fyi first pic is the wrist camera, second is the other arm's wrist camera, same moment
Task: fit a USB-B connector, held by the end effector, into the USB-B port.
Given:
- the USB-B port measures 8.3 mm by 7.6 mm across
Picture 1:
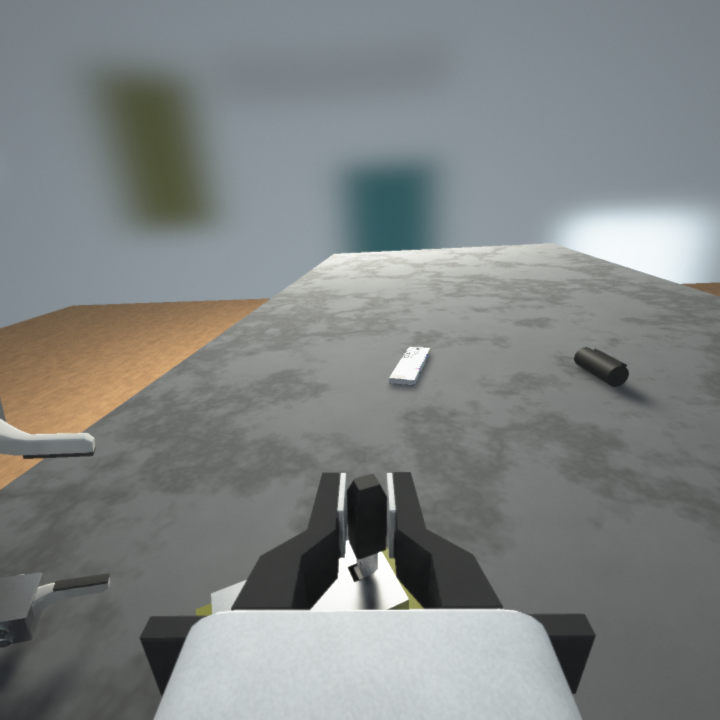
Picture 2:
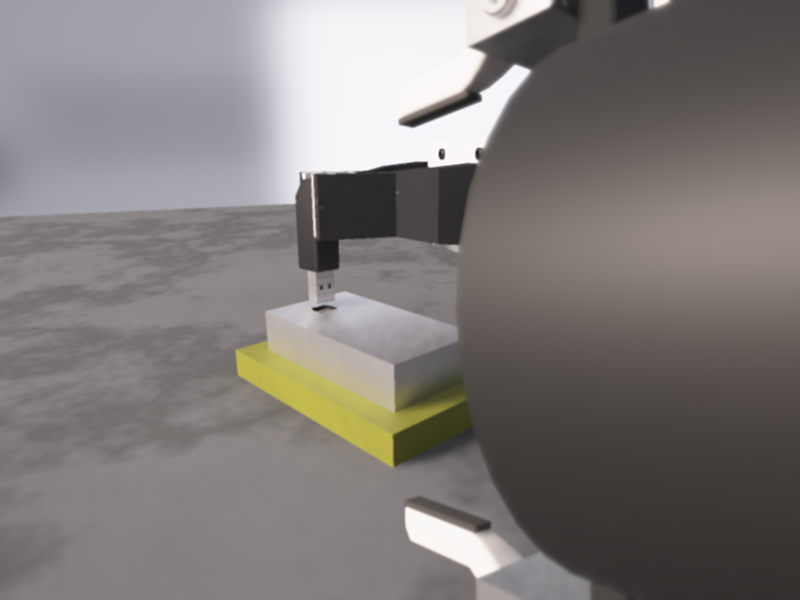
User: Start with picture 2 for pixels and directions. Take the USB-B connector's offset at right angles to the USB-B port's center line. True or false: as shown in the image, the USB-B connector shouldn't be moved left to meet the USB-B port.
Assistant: True
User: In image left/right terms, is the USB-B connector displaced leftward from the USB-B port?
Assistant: Yes
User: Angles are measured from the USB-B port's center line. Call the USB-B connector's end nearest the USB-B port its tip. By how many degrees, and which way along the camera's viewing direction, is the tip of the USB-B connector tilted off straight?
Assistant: 3.0° toward the camera
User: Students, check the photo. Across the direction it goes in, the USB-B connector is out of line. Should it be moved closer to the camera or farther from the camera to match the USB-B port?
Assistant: Closer
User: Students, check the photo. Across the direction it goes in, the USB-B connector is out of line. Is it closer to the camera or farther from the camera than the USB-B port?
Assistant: Farther
